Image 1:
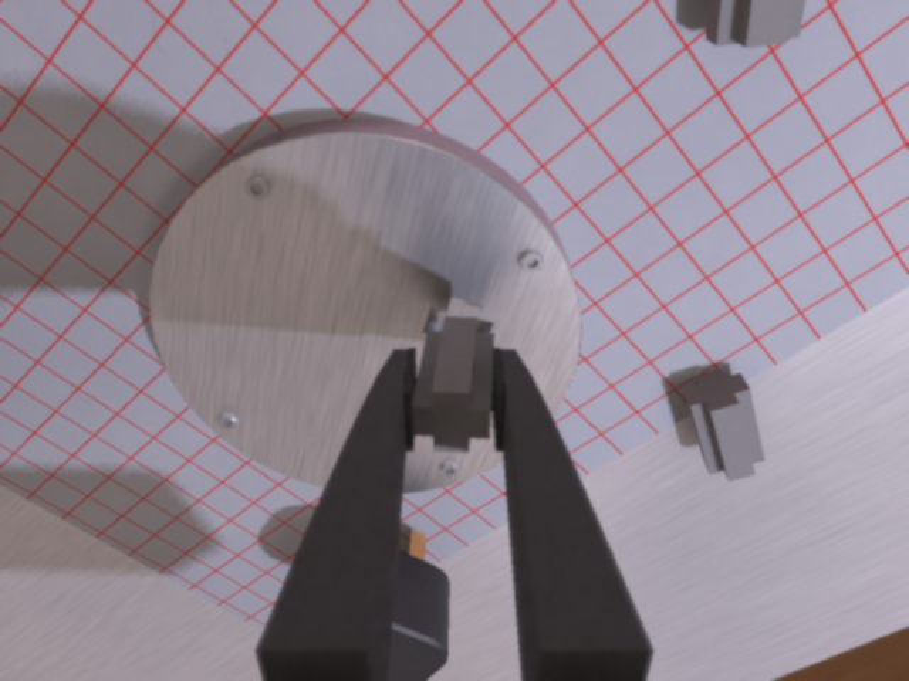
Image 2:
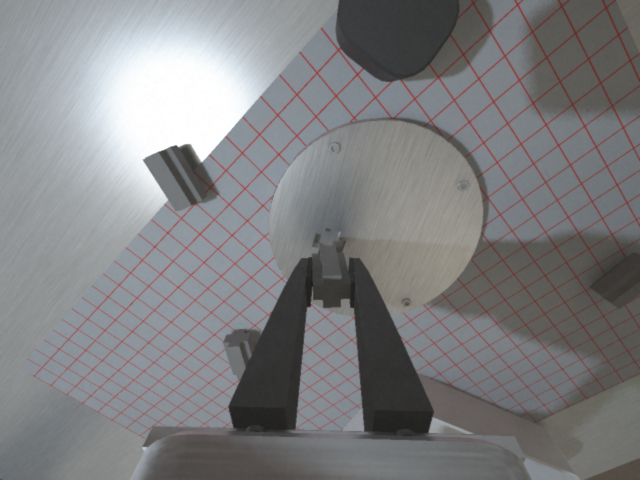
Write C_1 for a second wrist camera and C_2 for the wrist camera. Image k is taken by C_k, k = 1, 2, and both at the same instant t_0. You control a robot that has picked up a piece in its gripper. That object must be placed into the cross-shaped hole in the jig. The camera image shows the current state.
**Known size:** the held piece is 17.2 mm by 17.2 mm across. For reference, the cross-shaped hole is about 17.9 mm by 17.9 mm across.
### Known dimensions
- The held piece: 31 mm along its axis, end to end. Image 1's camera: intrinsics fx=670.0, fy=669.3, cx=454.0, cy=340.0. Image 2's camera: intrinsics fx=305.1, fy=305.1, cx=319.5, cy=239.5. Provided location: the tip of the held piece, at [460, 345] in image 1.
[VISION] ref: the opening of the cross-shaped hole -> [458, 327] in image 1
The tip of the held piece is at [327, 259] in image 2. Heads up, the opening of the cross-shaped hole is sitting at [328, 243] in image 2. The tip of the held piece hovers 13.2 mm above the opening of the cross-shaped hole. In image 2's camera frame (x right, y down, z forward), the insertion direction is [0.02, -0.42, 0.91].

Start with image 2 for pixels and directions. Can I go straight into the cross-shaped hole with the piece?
Not yet. Swing the piece's tail end 4° left, pivoting on its tip. Turn it 16° clockwise, as seen from its tail end. Move the piece 1 mm right and 3 mm toward the camera. Then slide it straight in.
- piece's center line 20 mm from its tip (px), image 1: [454, 393]
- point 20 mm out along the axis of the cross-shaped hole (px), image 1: [457, 371]
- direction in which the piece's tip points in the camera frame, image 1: [0.08, -0.55, 0.83]
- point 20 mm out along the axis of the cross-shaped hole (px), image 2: [329, 260]
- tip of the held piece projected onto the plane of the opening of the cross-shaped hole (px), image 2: [327, 248]
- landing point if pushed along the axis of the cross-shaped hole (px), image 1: [461, 318]
